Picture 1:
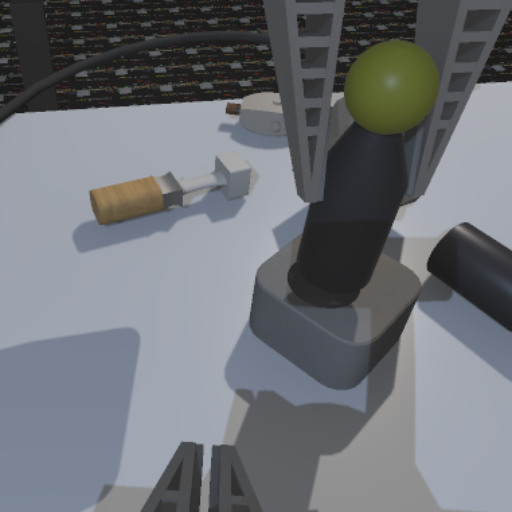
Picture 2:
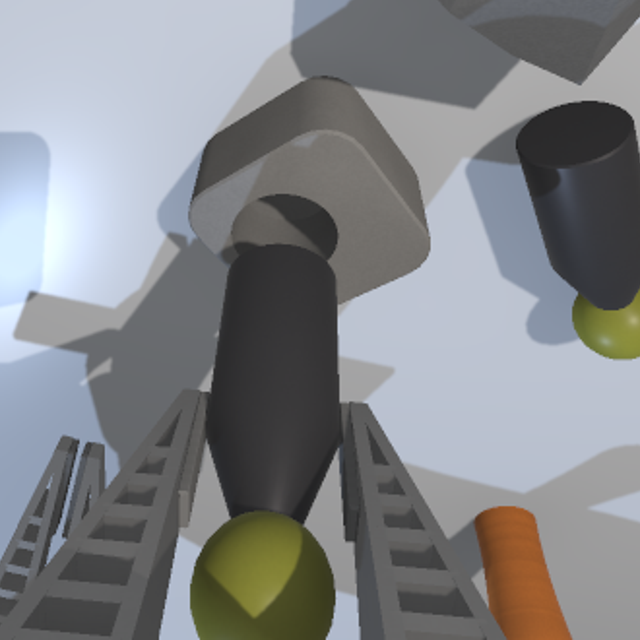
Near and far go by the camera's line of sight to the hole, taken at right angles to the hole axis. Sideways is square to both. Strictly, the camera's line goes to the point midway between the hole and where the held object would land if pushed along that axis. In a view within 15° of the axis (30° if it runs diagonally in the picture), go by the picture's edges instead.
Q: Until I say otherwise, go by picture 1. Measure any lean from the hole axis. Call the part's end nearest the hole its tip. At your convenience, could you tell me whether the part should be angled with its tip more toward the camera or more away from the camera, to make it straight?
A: Toward
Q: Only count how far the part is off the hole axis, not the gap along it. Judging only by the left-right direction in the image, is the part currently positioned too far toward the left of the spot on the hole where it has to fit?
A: No
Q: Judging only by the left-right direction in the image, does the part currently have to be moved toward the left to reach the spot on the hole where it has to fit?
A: Yes
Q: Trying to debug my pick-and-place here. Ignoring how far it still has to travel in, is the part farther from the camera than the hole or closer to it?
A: Closer
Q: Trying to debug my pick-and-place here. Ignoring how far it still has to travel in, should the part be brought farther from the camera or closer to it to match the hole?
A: Farther
